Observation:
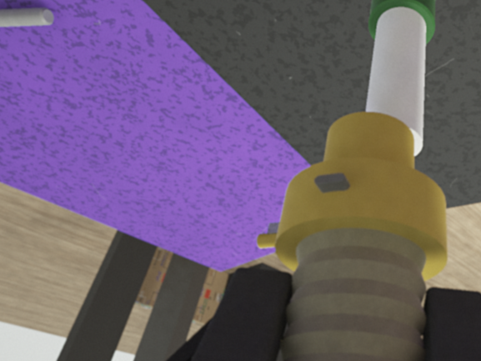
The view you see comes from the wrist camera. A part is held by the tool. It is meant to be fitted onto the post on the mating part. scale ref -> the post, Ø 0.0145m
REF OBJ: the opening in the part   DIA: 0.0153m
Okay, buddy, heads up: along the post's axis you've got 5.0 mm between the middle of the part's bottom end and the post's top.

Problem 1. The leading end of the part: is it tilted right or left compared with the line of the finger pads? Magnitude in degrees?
left, 1°

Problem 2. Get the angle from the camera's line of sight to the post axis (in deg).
52°

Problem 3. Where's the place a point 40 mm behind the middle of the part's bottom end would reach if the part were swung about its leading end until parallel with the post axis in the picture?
(349, 324)

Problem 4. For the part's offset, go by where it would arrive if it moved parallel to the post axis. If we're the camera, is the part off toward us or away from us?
toward us

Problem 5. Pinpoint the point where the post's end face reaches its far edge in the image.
(389, 160)

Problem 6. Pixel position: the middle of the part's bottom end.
(371, 139)

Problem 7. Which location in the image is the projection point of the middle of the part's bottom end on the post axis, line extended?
(390, 160)

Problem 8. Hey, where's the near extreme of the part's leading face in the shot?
(373, 110)

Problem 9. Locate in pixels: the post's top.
(392, 143)

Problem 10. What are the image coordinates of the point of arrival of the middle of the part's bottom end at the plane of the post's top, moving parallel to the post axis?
(373, 122)

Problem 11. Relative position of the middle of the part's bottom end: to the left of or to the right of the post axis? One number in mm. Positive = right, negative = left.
-5

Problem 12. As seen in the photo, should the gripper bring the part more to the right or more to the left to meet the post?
It should bring it more to the right.

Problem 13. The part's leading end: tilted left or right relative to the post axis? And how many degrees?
left, 1°
